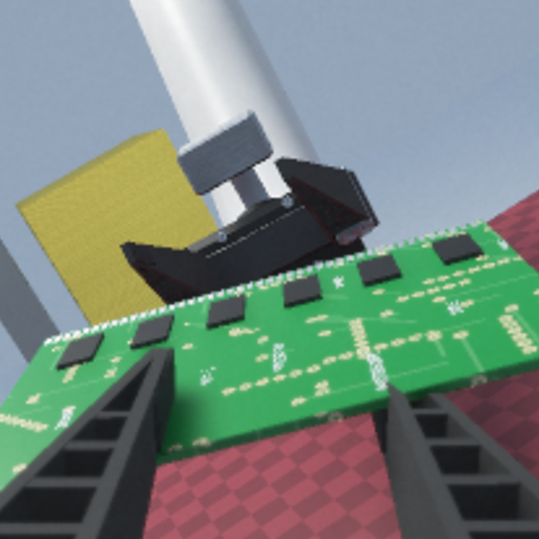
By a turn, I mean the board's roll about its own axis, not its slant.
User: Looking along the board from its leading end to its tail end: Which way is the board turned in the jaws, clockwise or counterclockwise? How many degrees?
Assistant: clockwise, 15°

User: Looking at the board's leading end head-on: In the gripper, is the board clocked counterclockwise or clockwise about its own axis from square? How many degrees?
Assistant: clockwise, 15°
